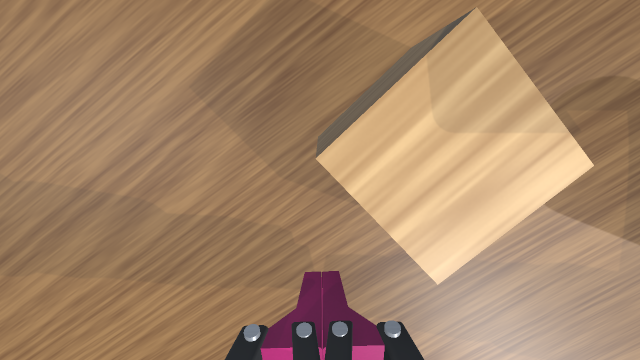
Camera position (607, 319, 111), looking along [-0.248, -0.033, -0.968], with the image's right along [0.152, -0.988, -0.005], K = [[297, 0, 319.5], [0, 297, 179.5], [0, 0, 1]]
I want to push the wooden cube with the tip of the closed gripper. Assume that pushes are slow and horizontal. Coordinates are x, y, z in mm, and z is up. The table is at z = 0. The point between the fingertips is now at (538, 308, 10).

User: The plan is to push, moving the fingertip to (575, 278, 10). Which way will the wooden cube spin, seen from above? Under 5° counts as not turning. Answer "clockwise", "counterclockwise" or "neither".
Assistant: counterclockwise

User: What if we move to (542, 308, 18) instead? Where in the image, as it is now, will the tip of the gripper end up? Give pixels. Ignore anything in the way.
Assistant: (324, 295)

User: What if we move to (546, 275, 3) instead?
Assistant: (407, 274)
